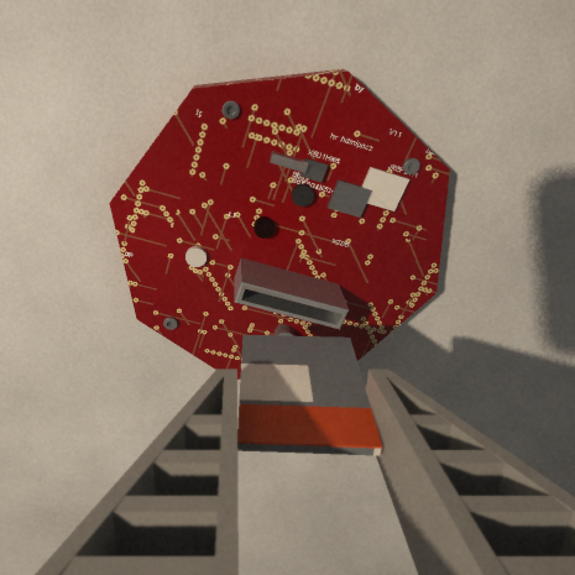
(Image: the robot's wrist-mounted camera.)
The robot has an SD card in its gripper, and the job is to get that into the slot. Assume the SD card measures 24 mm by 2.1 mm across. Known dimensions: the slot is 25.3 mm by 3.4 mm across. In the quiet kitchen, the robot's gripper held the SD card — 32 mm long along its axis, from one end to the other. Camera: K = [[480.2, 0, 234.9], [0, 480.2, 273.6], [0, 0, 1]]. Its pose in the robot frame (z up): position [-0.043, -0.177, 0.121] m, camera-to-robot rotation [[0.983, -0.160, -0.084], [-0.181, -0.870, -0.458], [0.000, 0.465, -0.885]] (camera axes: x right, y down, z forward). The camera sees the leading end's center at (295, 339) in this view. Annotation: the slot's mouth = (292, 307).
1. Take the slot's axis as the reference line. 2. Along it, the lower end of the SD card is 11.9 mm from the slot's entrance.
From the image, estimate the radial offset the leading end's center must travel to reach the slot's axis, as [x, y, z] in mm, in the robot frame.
[0.5, 1.1, 0.0]

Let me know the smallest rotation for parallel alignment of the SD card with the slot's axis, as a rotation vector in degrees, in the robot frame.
[1, 2, 0]

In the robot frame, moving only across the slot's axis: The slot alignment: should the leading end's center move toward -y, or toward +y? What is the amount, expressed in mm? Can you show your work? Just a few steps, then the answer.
Move to the right ≈ 0.6 mm, along [1.00, 0.03, 0.00]
Move further from the camera ≈ -1.1 mm, along [0.03, -1.00, 0.00]
y: 0.6 × 0.03 + -1.1 × -1.0 = 1.1 mm
Answer: +y, 1.1 mm

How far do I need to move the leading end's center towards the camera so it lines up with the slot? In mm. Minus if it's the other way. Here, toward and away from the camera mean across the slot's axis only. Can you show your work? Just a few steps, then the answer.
Leading end at (295, 339), slot at (292, 307)
Gap along the axis ≈ 11.9 mm
Pushed straight in, it lands at (290, 311)
Its miss has a component of 3.8 px further from the camera
Scale that way ≈ 3.43 px/mm
Offset = 3.8 / 3.43 = 1.1 mm
Answer: 1.1

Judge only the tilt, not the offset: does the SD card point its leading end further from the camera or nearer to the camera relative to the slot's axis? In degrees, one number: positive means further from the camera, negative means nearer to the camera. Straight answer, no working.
1

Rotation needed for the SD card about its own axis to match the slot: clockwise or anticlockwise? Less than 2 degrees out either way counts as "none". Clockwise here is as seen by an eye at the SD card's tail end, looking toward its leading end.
clockwise

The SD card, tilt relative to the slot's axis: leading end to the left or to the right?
right

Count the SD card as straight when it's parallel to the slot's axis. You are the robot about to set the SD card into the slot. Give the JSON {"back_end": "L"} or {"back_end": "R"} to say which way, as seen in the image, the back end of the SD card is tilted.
{"back_end": "L"}
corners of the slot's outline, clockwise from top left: (245, 288), (342, 314), (337, 324), (241, 300)
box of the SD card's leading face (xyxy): [242, 334, 350, 344]
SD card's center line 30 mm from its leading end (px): (307, 440)
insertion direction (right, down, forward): [0.00, -0.47, 0.89]
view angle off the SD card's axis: 35 degrees
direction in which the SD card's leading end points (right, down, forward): [0.04, -0.45, 0.89]
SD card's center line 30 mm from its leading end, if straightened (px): (315, 442)
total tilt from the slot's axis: 3 degrees
